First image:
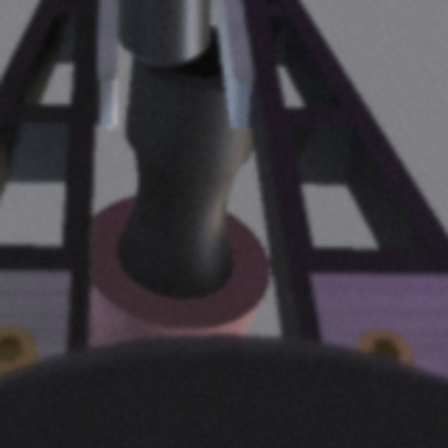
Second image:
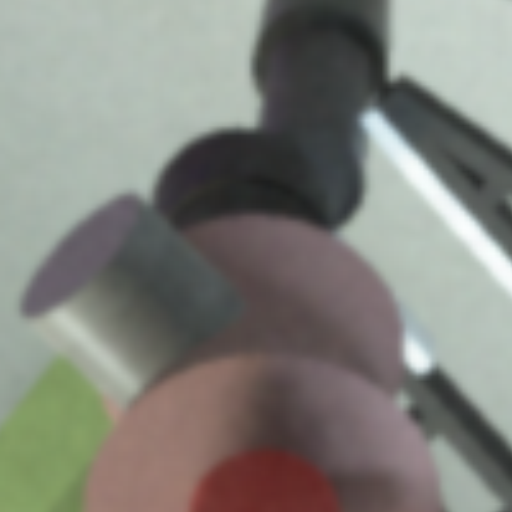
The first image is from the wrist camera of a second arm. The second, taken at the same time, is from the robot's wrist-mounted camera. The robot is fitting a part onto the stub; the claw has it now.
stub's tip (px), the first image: x=163, y=47
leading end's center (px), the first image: x=197, y=53
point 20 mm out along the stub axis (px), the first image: x=160, y=171
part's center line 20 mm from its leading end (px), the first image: x=183, y=179
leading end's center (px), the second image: x=239, y=207
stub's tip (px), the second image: x=305, y=191
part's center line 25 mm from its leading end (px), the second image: x=247, y=318
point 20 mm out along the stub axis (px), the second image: x=294, y=276
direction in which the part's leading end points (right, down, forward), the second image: [-0.03, -0.34, 0.94]
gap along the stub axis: 4 mm
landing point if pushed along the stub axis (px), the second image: x=241, y=192
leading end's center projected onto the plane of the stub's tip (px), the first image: x=198, y=29
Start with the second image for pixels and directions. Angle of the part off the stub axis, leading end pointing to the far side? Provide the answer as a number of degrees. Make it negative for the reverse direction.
1
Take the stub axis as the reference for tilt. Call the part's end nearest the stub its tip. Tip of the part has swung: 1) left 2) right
1
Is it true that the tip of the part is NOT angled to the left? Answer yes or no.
no
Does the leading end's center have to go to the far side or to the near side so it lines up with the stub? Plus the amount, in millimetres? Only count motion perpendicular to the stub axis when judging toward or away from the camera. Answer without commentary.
1 mm to the near side
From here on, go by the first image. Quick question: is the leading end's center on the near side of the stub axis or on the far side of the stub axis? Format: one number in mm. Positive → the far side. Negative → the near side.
5
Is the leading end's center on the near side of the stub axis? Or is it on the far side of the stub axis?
far side
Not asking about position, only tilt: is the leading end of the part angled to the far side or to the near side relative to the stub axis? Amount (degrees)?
5 deg to the far side
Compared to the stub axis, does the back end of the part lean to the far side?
no
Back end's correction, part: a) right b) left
a
